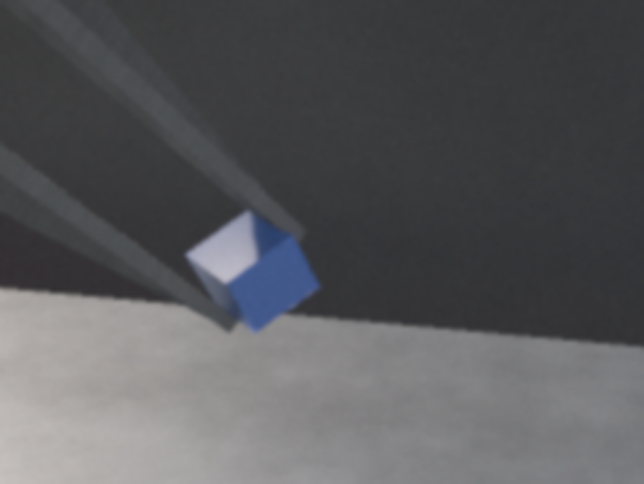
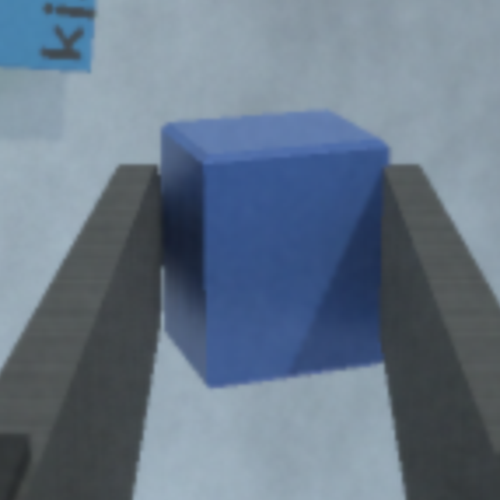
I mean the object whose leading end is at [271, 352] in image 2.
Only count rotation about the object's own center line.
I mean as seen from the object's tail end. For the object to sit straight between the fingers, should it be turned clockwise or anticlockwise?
Clockwise
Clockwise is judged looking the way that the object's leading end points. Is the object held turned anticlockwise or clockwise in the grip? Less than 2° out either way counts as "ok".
Anticlockwise
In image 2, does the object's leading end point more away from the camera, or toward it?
Away
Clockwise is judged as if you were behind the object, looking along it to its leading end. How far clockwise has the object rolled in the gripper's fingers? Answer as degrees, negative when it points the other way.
-20
